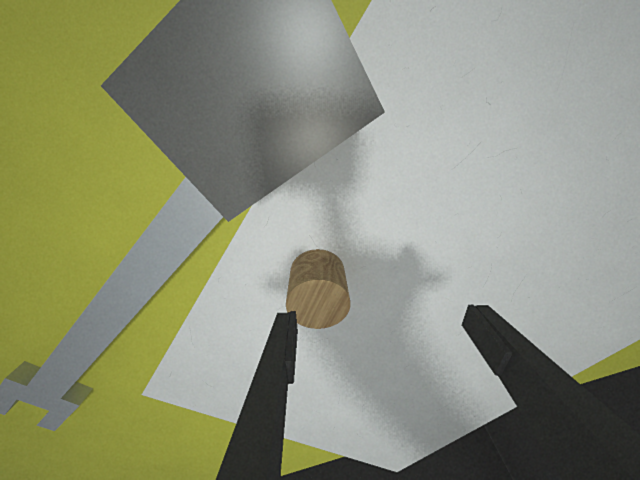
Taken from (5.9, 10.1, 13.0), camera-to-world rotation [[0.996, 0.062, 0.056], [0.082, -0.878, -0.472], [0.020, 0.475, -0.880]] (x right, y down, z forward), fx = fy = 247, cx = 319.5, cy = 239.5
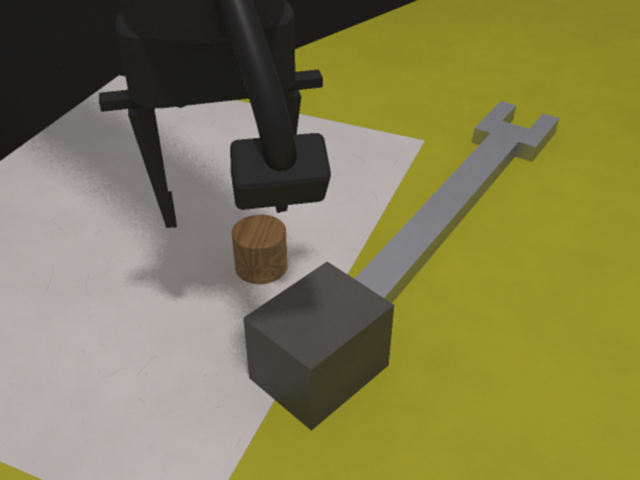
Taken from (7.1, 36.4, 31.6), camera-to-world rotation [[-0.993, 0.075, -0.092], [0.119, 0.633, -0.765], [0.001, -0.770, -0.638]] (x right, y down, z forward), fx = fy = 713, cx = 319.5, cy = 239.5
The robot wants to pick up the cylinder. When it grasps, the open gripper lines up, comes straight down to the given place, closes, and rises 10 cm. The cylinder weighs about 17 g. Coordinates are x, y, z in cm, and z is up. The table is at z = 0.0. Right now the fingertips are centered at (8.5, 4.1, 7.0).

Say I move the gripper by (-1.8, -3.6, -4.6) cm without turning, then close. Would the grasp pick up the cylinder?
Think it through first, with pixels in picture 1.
Open fingertips: (267, 303) and (366, 300)
Their height above the table: 2.4 cm
Way in: clear.
The fingers overlap it by 0.6 cm from their tips.
Width at the pads: 3.4 cm
Once gripped, the pads press on it head-on.
Weight: about 17 g
Center of mass: (317, 287), 0.3 cm horizontally from the middle of where it's gripped
The pads can hold that.
Answer: Yes
